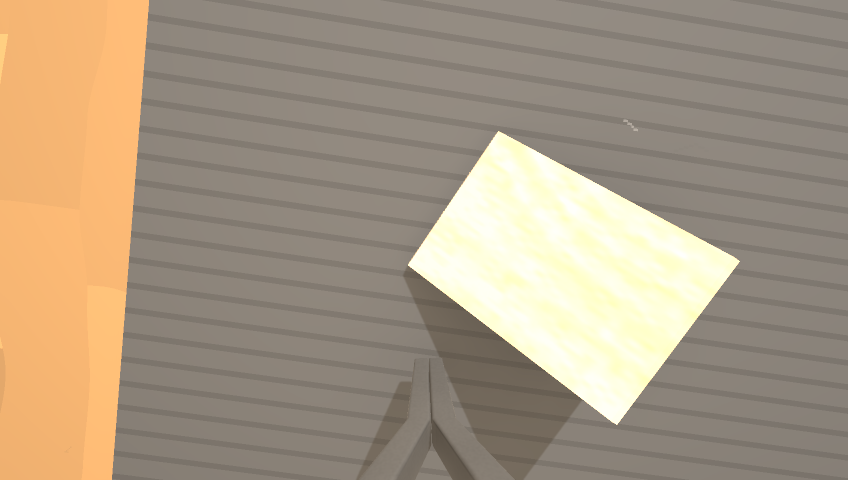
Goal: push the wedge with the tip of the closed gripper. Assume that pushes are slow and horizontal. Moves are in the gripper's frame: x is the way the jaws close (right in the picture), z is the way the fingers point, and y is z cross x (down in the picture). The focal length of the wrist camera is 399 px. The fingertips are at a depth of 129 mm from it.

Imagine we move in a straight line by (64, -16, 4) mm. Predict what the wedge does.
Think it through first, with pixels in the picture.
The push goes from (428, 370) to (627, 316).
In the picture, it goes mostly right.
The center of mass is at (568, 276). Projected to the push's height, it's at (564, 274).
The push's line passes below the center of mass.
Pushing right, below the center of mass, turns it counterclockwise.
Answer: It slides, and turns counterclockwise by about 35° (seen from above).
